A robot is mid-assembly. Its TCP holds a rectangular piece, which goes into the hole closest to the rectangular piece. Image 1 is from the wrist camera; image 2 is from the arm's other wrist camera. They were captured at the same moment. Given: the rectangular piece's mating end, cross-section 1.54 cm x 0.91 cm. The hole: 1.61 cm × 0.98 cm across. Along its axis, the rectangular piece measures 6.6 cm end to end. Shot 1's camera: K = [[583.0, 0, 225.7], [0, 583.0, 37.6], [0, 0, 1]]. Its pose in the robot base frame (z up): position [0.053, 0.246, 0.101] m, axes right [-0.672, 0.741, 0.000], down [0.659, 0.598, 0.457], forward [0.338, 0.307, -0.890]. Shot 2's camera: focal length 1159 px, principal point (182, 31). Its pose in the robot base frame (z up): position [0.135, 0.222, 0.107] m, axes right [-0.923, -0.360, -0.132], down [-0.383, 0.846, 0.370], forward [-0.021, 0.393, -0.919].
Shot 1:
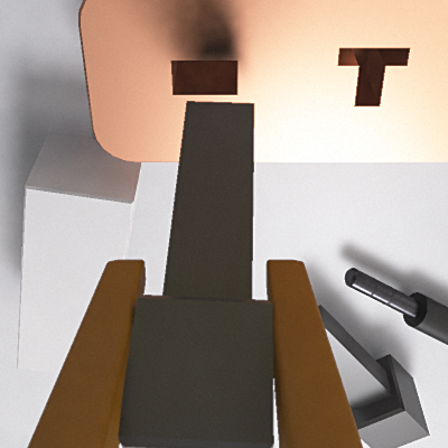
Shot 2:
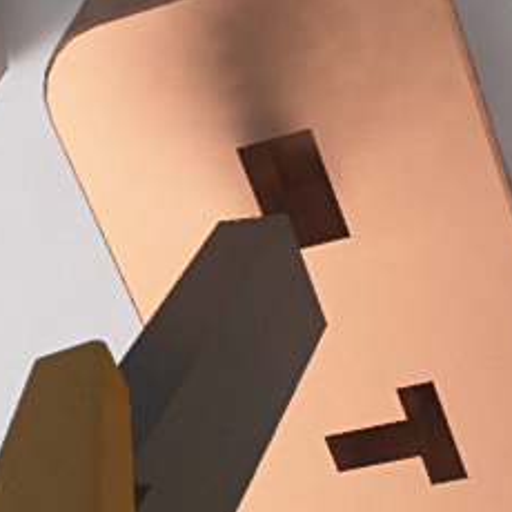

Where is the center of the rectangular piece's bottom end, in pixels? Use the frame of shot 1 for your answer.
(220, 114)

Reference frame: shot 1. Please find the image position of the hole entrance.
(204, 78)

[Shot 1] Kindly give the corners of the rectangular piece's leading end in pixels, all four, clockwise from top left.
(186, 100), (254, 102), (253, 128), (188, 126)

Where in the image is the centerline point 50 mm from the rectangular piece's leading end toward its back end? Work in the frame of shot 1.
(205, 347)

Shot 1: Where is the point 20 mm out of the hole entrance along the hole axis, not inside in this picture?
(201, 126)

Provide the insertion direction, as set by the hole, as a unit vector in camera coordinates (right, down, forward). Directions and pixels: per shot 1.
[0.00, -0.46, 0.89]

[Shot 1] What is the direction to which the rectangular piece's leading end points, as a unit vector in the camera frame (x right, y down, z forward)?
[0.05, -0.68, 0.73]

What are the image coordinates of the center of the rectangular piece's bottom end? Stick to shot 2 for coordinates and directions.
(273, 272)

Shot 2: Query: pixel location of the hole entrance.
(293, 193)

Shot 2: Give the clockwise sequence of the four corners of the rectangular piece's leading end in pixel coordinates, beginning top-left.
(218, 221), (286, 213), (327, 324), (260, 328)

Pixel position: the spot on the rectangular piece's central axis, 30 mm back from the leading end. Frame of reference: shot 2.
(170, 447)

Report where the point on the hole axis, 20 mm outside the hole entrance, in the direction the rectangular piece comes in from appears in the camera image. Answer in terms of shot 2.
(285, 284)

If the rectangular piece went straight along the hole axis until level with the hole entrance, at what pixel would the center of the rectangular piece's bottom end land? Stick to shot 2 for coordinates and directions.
(278, 226)

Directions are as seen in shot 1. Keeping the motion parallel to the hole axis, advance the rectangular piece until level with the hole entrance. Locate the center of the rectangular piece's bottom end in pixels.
(221, 90)

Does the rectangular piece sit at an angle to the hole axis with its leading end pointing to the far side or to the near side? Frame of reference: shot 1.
Near side

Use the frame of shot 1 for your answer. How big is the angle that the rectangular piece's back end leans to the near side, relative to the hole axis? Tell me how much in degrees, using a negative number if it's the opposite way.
-16

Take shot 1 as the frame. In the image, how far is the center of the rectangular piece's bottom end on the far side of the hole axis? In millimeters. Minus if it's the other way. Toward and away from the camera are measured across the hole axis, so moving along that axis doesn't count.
3.3

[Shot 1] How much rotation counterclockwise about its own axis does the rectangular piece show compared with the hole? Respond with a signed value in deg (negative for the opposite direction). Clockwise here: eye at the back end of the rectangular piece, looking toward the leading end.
0

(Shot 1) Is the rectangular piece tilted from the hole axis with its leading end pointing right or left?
Right

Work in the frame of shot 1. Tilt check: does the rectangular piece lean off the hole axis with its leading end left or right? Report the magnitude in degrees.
Right, 2°
